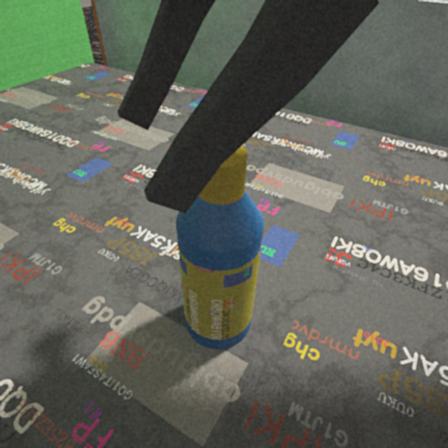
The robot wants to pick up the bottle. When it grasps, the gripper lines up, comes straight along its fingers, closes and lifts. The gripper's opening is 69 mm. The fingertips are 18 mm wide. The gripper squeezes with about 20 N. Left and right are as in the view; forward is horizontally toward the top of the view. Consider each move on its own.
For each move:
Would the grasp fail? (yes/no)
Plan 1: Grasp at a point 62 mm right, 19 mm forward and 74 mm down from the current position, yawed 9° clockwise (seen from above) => yes
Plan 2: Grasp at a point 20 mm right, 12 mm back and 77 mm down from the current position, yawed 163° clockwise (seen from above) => yes
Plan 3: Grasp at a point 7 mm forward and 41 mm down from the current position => no
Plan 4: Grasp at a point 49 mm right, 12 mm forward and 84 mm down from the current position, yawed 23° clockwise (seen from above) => no
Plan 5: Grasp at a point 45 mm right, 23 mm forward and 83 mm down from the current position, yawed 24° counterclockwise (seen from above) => no
